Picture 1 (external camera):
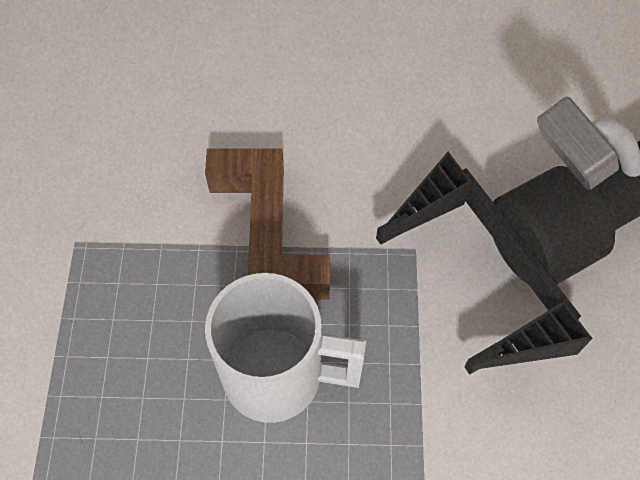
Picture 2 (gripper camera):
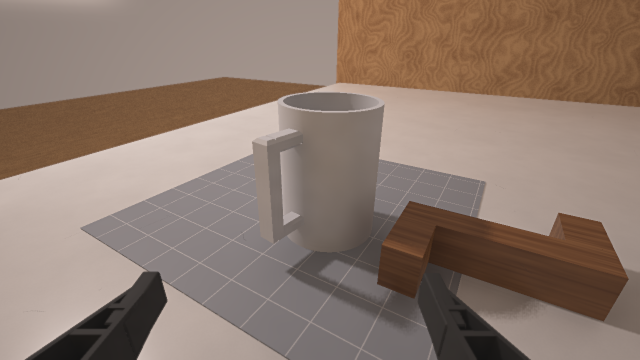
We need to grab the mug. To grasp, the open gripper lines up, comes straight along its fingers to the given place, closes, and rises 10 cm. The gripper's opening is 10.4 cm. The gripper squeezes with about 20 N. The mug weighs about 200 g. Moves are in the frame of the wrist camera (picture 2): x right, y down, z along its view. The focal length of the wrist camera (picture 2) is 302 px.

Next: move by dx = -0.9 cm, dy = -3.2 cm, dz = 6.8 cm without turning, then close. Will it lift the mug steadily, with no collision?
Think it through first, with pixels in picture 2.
Open fingertips: (205, 198) and (370, 199)
Their height above the table: 4.2 cm
Way in: clear.
The fingers overlap it by 1.7 cm from their tips.
Width at the pads: 1.4 cm
Once gripped, the pads press on it head-on.
Weight: about 200 g
Center of mass: (323, 178)
The pads can hold that.
Answer: Yes.

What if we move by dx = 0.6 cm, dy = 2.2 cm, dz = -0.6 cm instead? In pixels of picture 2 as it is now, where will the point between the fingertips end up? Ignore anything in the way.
(307, 349)

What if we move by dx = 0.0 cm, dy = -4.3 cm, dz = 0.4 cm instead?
(293, 181)

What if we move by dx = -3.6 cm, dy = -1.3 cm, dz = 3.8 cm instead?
(231, 237)

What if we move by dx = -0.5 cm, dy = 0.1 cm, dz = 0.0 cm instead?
(280, 289)

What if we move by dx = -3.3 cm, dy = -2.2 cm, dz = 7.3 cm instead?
(251, 212)

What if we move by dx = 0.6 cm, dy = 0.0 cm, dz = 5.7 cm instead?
(311, 253)

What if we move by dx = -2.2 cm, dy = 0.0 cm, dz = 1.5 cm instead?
(247, 275)
